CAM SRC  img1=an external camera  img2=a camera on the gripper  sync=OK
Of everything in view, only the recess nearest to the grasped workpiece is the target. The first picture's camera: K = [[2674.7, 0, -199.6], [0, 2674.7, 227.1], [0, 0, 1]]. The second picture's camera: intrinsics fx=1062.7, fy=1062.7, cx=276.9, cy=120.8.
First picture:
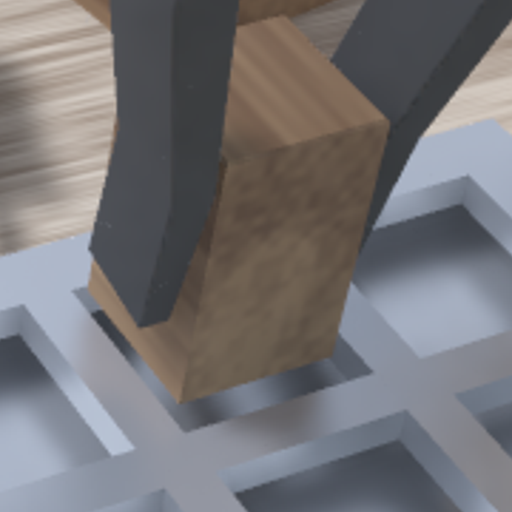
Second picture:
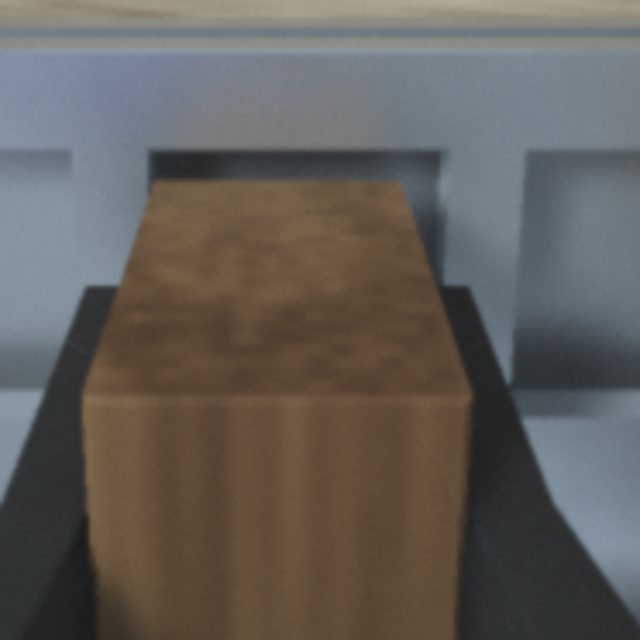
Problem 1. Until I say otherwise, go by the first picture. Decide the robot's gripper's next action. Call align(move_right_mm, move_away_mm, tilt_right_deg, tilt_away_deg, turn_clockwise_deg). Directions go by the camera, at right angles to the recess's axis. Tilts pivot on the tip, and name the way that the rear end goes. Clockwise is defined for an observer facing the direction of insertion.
align(2.2, 1.3, 0, 0, 0)

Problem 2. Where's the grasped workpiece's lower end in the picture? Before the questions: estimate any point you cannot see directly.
(208, 325)

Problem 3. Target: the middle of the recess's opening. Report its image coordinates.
(220, 331)

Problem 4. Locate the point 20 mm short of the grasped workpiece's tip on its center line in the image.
(226, 233)

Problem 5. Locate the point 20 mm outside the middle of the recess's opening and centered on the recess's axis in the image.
(240, 239)

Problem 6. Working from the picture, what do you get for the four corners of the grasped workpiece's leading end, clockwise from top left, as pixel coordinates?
(91, 293), (234, 252), (326, 357), (179, 403)

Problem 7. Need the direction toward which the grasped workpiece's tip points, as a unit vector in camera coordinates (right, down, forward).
[-0.05, 0.76, 0.65]

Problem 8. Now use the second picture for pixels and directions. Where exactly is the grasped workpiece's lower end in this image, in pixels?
(277, 291)

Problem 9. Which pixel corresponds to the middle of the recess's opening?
(297, 288)

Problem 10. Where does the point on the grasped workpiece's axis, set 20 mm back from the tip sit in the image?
(277, 373)

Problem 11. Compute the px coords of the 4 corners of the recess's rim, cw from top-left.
(147, 149), (449, 149), (437, 417), (156, 417)

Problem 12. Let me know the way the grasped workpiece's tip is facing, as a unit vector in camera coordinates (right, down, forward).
[0.00, -0.28, 0.96]

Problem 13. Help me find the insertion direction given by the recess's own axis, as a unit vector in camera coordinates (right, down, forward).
[0.00, -0.28, 0.96]

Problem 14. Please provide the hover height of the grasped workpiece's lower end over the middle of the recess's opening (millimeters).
1.8

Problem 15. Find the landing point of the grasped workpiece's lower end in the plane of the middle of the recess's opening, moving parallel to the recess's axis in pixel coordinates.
(277, 285)

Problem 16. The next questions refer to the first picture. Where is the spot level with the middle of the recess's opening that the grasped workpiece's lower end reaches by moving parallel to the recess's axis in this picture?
(206, 333)
